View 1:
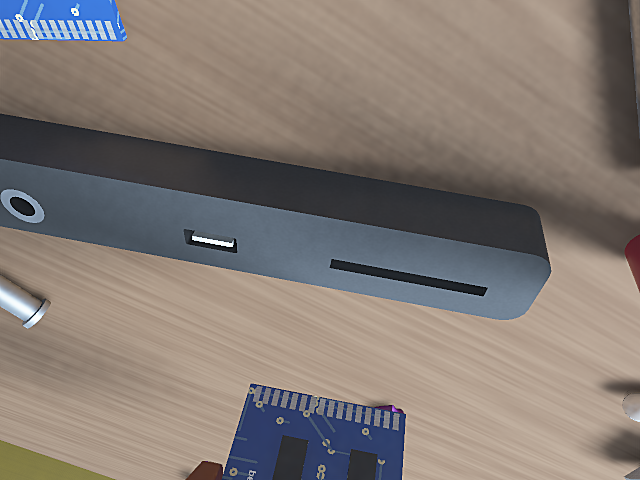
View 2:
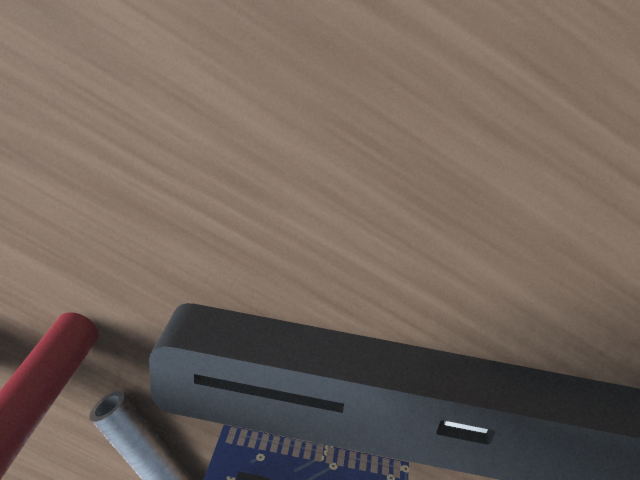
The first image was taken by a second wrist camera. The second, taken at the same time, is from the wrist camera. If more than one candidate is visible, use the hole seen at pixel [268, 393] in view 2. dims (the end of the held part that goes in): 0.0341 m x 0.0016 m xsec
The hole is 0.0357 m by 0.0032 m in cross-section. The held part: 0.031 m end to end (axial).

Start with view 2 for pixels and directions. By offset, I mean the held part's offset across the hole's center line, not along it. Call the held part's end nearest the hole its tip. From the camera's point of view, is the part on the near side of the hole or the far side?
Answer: The near side.

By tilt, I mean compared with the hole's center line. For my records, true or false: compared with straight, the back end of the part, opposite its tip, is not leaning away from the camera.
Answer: True

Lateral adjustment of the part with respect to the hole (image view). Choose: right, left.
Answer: Left
